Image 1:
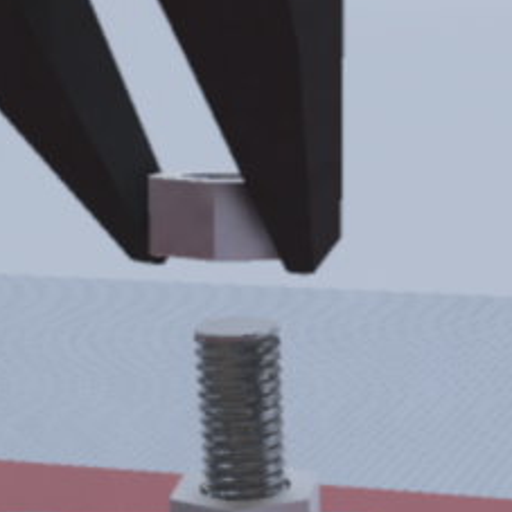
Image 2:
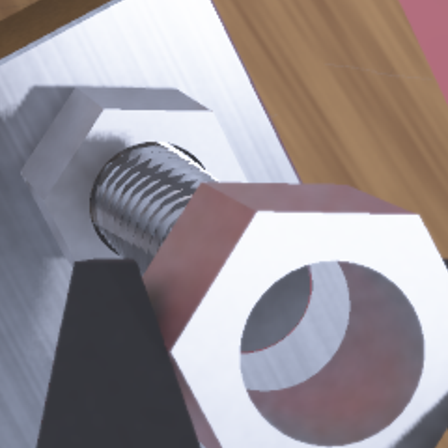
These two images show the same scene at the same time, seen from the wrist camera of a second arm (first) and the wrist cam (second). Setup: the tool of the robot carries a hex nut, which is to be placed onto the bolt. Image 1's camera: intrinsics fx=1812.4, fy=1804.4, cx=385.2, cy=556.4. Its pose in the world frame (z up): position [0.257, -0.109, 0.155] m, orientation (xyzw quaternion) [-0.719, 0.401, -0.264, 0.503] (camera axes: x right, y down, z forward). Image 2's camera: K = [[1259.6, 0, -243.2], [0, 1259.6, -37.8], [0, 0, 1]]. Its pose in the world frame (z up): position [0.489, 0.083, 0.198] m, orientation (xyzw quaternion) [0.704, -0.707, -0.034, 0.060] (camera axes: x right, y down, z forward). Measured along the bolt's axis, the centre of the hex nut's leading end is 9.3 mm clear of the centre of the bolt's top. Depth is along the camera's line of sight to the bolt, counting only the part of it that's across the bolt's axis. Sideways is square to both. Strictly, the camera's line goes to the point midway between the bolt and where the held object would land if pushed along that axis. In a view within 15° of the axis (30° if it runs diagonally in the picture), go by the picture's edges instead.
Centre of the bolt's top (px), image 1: (236, 325)
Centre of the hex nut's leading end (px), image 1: (228, 252)
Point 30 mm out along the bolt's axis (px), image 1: (223, 99)
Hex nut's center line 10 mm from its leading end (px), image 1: (228, 177)
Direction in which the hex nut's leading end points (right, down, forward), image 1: [-0.03, 0.96, 0.27]
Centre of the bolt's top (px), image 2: (246, 290)
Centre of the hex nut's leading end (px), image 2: (267, 307)
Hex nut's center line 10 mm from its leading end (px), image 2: (330, 352)
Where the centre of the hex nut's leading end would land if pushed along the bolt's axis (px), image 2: (218, 262)
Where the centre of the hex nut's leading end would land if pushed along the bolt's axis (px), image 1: (232, 320)
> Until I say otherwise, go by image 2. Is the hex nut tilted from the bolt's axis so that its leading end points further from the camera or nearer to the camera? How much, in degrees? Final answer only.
4 deg further
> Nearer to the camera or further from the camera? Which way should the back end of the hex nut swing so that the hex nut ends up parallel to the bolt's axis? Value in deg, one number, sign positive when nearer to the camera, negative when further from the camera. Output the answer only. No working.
-4
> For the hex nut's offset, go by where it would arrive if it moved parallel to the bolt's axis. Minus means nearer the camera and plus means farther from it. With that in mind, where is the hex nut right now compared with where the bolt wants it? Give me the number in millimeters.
-3.5 mm
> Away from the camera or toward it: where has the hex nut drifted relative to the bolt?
Toward it
